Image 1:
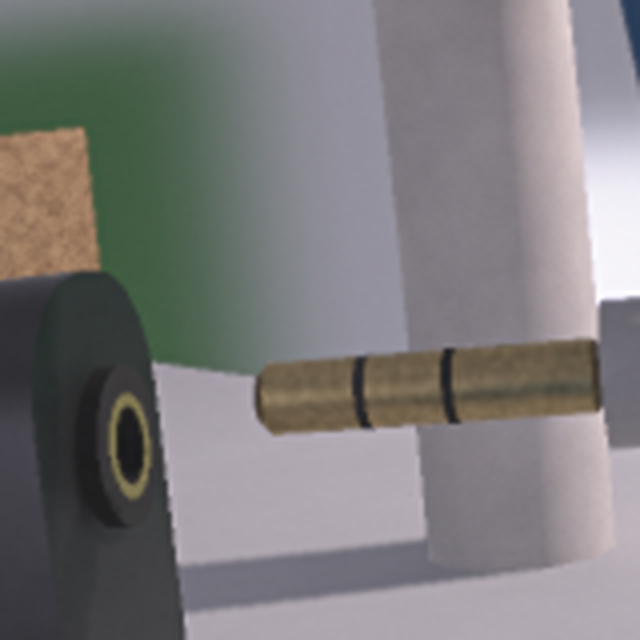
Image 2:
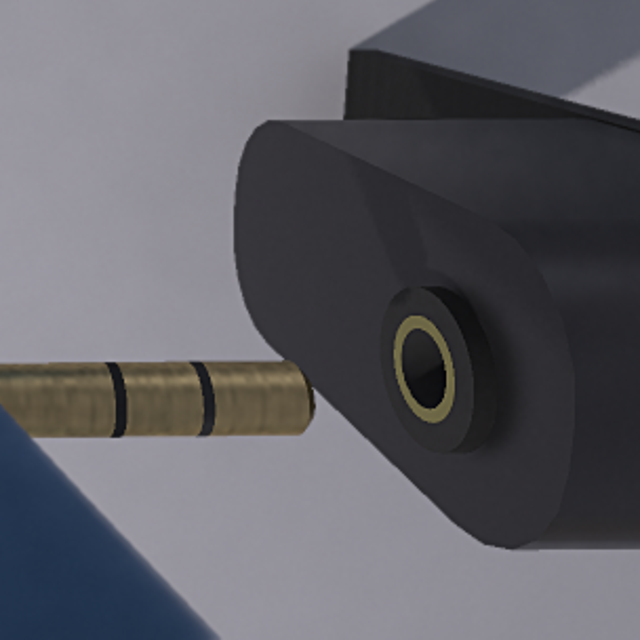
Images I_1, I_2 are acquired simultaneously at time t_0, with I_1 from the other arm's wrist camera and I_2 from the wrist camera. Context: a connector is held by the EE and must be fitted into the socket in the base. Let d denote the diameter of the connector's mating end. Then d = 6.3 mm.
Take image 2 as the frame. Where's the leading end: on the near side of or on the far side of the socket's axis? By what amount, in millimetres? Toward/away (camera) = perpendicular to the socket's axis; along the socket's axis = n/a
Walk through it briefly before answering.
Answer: Image 2: leading end at [303, 397], socket at [423, 368]
Image 1: leading end at [261, 399], socket at [129, 445]
Let g be the gap along the axis, d the offset away from image 2's camera, and s the offset downward in image 2
s ≈ 2.4 mm
In image 2 it looks 9.6 mm out along the axis: 0.87 g + 0.49 d - 0.01 s = 9.6
In image 1 it looks -3.2 mm across the axis (down is positive): 0.82 d - 0.57 s = -3.2
Solving: g = 12.3 mm, d = -2.2 mm
Answer: 2.2 mm to the near side
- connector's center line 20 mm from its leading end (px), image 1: [488, 383]
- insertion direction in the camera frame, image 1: [-0.96, 0.07, 0.27]
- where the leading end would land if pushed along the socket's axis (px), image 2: [442, 396]
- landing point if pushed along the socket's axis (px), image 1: [130, 409]
